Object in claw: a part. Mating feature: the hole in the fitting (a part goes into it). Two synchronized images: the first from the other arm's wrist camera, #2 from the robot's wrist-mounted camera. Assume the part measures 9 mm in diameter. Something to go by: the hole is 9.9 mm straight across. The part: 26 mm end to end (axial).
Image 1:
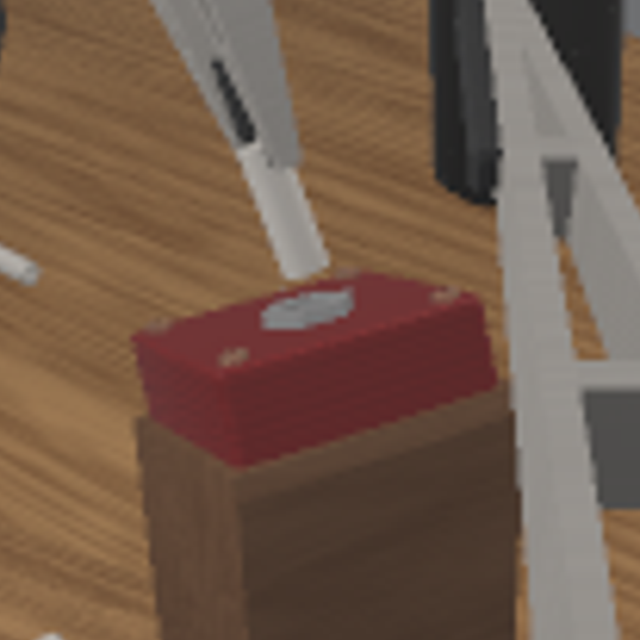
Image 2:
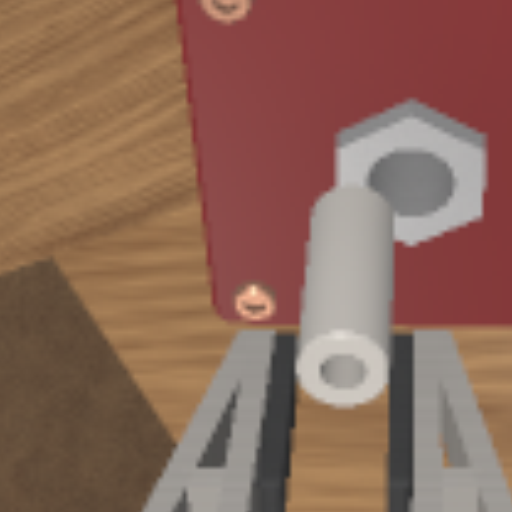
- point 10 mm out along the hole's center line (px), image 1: (295, 253)
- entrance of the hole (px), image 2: (411, 183)
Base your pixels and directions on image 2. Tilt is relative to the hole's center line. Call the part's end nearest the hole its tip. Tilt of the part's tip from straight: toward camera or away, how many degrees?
Away, 9°
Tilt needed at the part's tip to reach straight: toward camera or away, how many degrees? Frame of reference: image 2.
Toward, 9°
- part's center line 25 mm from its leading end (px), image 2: (343, 363)
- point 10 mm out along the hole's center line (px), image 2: (409, 244)
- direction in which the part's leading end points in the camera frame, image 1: [0.34, 0.93, 0.10]
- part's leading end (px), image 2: (353, 221)
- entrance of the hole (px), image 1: (306, 302)
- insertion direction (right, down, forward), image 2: [0.01, -0.75, 0.67]
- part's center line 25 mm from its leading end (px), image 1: (261, 148)
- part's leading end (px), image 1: (307, 270)
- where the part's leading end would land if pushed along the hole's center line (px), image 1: (315, 306)
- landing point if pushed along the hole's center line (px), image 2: (355, 178)
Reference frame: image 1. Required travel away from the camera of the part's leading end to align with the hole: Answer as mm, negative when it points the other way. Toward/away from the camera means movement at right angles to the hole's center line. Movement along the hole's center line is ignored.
6.1
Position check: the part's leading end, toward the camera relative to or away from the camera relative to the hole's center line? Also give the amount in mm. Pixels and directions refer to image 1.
toward, 6.1 mm
